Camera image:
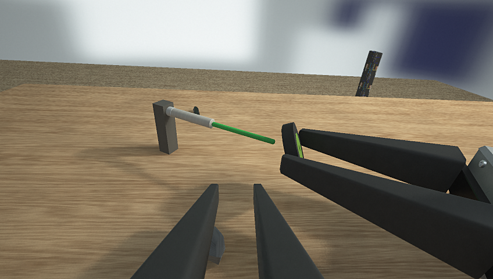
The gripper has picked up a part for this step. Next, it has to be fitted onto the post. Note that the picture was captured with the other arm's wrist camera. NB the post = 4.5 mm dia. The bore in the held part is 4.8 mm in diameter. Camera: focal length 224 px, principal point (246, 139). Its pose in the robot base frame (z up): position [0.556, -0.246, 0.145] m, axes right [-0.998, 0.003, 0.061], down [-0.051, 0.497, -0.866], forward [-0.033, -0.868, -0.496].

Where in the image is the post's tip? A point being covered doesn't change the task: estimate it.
(274, 142)
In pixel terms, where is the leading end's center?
(288, 150)
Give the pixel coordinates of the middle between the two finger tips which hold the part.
(290, 148)
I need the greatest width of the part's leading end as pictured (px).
53
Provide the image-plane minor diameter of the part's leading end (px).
8
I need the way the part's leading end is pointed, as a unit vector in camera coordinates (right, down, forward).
[-0.93, 0.21, 0.31]
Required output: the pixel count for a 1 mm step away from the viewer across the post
0.3
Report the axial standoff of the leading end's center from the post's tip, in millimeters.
12.9
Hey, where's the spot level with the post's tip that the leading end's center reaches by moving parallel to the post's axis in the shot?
(274, 146)
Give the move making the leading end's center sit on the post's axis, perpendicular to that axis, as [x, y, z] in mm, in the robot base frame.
[0.0, -0.1, 3.9]
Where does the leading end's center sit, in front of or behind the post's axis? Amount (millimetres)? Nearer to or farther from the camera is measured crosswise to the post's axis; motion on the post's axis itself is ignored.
Hard to tell from this view: somewhere between 3.0 mm in front and 11.0 mm behind. A closer look or another angle would help.
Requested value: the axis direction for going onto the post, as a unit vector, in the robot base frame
[0.89, -0.46, 0.00]
